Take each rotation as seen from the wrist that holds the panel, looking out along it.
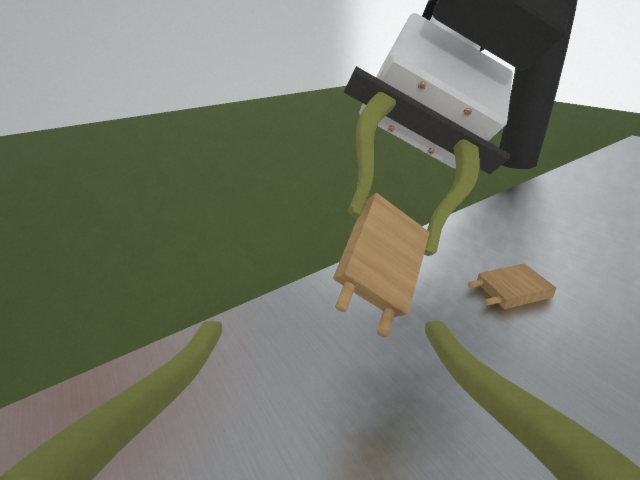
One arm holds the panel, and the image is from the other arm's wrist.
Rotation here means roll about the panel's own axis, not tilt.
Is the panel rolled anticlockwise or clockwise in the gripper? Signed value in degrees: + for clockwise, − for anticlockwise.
-11
